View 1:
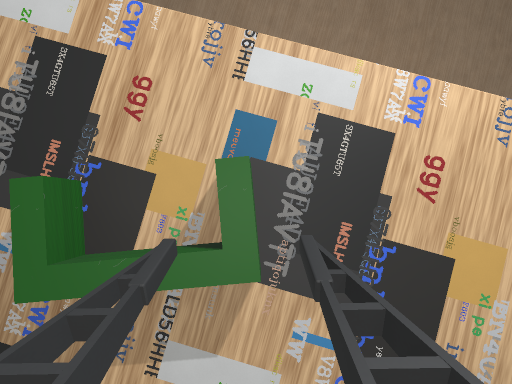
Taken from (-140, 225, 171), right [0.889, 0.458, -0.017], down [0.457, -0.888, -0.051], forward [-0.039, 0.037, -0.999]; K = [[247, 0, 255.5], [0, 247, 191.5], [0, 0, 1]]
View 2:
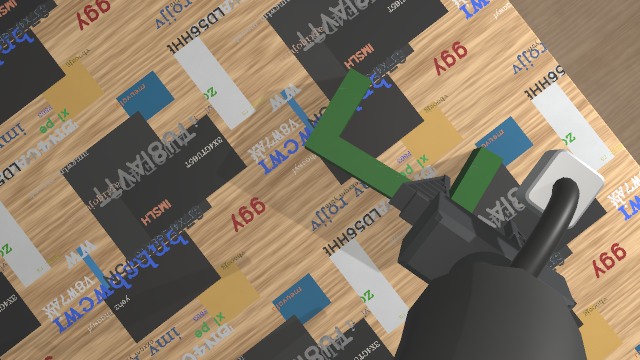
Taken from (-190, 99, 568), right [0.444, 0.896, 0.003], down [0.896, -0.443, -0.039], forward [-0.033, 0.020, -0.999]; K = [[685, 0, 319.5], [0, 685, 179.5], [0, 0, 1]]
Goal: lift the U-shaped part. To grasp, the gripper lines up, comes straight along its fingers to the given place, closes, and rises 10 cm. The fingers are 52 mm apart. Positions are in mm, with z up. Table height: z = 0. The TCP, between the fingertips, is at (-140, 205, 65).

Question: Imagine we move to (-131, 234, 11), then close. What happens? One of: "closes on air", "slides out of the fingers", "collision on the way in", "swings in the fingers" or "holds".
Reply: collision on the way in

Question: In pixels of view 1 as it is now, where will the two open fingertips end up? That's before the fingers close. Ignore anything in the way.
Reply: (238, 199) and (319, 197)

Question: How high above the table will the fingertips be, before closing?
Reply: 11 mm

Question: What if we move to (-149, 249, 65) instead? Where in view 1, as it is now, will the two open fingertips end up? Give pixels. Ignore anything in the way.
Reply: (207, 147) and (327, 143)

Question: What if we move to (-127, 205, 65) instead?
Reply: (204, 261) and (327, 258)
